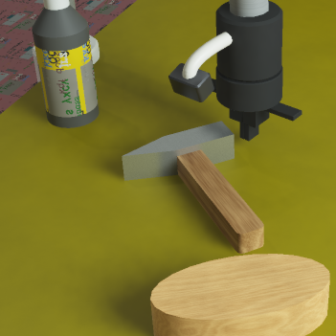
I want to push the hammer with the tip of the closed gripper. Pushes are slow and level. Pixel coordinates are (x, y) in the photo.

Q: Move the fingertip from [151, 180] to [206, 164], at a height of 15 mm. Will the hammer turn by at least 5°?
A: Yes.

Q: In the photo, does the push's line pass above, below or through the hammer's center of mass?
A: Below it

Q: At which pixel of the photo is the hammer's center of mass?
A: [189, 154]

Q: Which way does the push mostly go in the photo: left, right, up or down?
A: right
